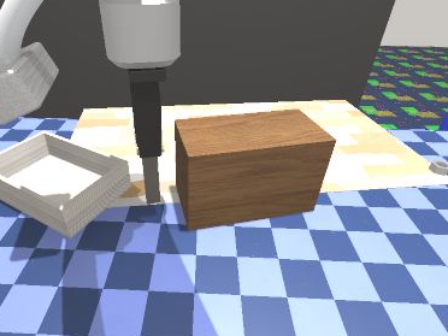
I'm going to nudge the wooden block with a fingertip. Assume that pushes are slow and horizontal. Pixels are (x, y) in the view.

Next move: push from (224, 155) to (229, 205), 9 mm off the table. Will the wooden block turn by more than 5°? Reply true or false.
true
